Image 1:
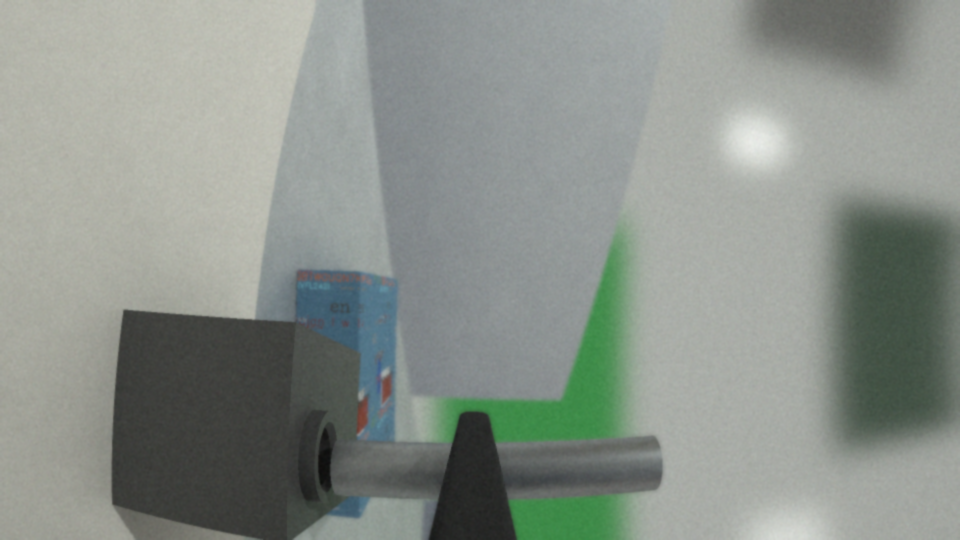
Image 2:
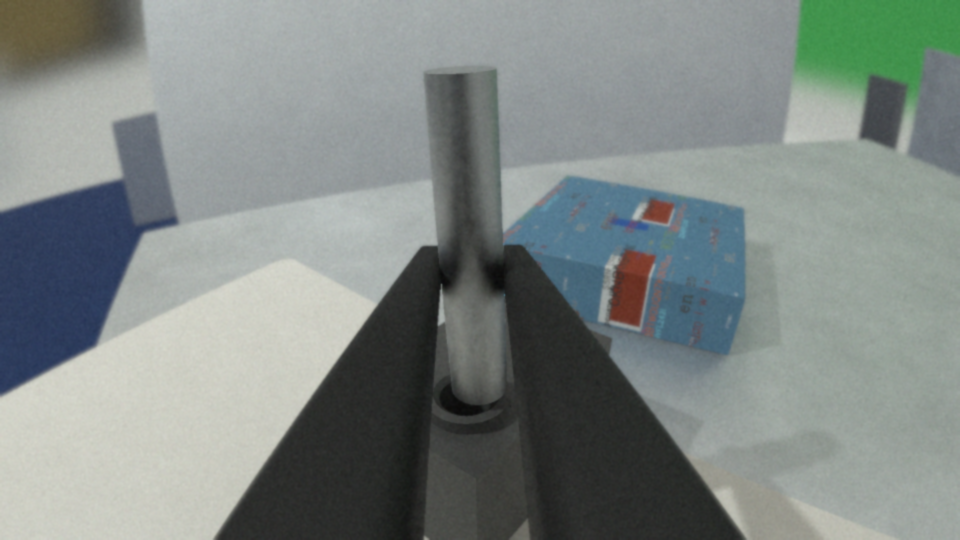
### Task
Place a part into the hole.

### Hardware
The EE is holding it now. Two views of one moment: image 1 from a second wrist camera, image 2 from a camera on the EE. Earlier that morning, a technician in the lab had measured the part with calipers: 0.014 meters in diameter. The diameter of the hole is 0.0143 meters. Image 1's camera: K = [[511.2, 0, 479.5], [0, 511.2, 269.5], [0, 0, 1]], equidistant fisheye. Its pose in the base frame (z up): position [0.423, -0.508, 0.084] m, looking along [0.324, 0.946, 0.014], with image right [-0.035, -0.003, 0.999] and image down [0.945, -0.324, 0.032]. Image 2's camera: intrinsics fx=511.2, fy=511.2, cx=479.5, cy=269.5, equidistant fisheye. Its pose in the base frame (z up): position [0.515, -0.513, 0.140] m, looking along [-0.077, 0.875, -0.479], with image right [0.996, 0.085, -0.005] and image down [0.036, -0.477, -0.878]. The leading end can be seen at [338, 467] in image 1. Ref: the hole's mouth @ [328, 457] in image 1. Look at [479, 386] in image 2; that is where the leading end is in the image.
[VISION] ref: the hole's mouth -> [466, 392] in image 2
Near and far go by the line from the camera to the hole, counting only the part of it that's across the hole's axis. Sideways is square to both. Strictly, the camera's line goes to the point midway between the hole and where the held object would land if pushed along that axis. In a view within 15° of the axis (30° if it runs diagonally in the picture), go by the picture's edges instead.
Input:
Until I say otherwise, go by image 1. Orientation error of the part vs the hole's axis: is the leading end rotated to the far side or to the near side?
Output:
Far side
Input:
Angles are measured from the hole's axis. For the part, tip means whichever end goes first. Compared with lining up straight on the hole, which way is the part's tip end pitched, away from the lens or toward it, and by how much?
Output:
Away from the lens, 2°
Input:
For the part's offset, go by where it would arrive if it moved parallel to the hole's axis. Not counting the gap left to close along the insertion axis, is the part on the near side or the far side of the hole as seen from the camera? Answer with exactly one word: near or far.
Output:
far
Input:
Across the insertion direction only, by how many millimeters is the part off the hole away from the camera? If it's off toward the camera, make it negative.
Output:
+2.4 mm
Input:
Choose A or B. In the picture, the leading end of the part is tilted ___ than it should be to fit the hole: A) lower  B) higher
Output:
A
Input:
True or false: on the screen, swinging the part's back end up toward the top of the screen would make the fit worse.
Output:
True
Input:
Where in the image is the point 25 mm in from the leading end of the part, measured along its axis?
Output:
[441, 471]
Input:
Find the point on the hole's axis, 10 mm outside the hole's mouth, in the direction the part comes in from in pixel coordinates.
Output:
[368, 460]
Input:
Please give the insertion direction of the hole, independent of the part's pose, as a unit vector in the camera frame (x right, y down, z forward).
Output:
[-1.00, -0.03, -0.01]
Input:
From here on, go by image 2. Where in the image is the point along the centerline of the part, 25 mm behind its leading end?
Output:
[474, 303]
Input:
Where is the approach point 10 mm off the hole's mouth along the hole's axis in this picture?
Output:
[465, 362]
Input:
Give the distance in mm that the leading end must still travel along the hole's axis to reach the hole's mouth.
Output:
2.2 mm
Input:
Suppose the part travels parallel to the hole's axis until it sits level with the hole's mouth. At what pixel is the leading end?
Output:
[479, 392]
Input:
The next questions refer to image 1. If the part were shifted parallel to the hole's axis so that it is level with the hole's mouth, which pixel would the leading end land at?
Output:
[330, 466]
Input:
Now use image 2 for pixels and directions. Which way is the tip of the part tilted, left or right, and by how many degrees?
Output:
Right, 2 degrees
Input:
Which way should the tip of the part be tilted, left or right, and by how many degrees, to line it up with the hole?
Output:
Left, 2 degrees
